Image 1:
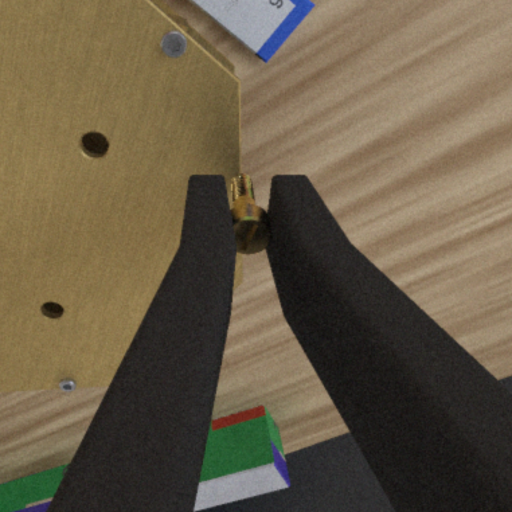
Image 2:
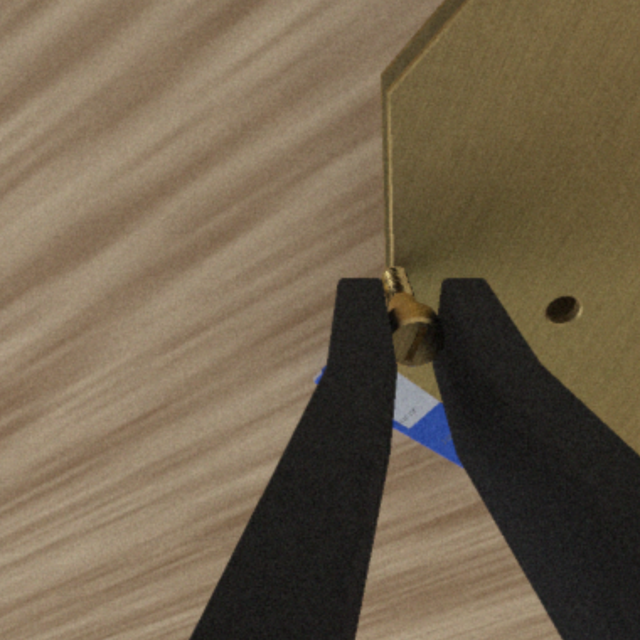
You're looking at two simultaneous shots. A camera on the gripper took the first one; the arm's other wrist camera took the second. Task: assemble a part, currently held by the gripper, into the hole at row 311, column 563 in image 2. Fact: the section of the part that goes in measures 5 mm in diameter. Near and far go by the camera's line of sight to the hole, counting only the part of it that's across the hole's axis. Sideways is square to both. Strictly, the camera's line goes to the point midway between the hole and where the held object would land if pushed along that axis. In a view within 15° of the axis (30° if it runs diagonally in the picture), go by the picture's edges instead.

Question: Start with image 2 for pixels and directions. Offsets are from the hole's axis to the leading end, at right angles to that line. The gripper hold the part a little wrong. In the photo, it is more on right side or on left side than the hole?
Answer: Left side

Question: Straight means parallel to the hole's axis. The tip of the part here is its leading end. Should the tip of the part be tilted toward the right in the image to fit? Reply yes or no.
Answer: yes

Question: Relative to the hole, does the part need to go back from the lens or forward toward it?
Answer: Back from the lens, 23.4 mm.
